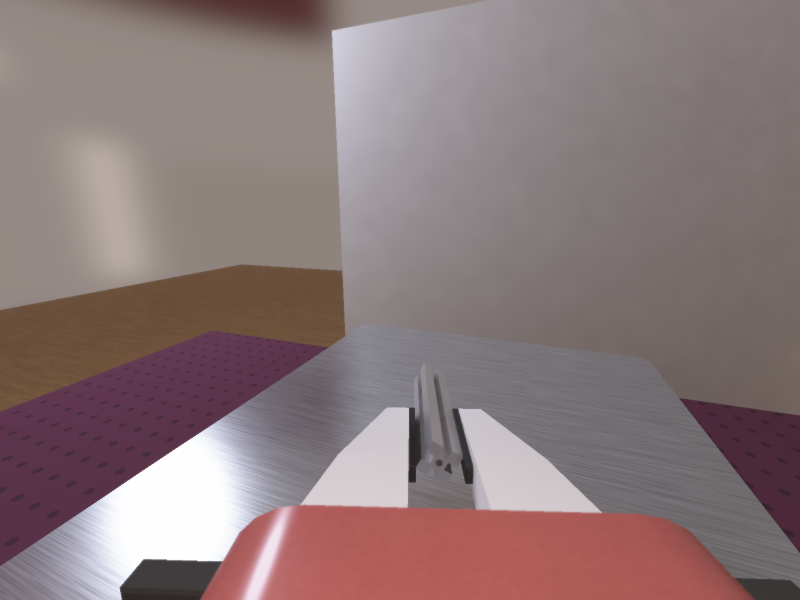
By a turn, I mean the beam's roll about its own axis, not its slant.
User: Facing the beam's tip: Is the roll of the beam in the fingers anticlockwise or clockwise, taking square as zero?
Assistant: anticlockwise
